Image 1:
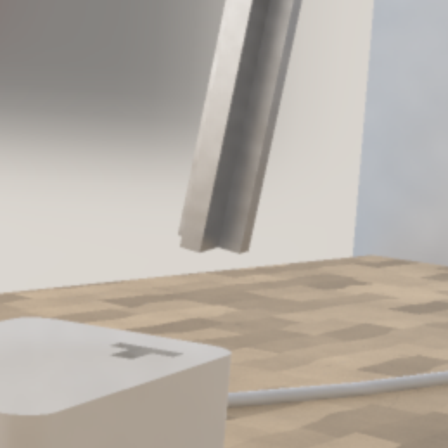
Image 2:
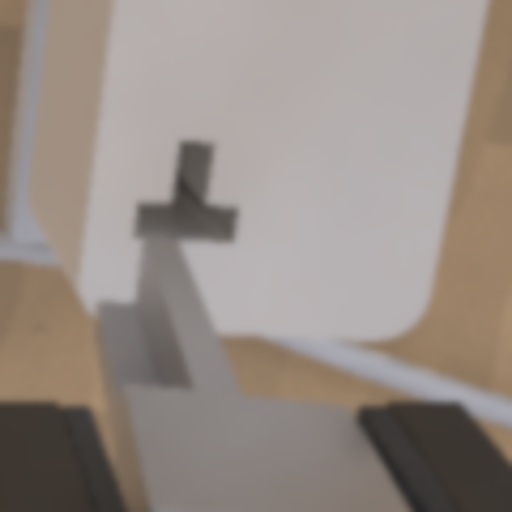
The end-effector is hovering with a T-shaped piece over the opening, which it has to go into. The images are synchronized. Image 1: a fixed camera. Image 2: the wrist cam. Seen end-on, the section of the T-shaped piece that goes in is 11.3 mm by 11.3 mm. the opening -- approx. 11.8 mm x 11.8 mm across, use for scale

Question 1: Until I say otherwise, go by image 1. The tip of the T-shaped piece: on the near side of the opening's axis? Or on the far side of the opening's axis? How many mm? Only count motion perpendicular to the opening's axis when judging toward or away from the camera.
2.1 mm to the far side

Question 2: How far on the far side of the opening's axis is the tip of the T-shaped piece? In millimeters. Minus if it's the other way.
2.1

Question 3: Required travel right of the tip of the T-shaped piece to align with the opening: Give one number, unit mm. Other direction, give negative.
-9.5

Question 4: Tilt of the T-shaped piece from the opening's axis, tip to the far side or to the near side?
far side

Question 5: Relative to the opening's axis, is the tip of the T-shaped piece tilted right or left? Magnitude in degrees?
7° left

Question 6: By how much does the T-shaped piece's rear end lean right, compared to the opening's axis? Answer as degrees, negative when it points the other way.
7
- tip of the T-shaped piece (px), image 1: (203, 245)
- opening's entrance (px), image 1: (136, 352)
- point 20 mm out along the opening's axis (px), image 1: (146, 230)
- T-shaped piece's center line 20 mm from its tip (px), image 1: (228, 126)
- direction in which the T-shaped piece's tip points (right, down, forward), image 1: [-0.18, 0.97, 0.16]
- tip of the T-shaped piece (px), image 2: (153, 289)
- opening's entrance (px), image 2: (190, 191)
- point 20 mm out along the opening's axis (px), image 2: (240, 246)
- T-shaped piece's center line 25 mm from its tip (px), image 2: (177, 364)
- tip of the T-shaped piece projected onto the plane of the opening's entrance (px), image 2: (116, 236)
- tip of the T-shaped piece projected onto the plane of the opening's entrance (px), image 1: (195, 355)
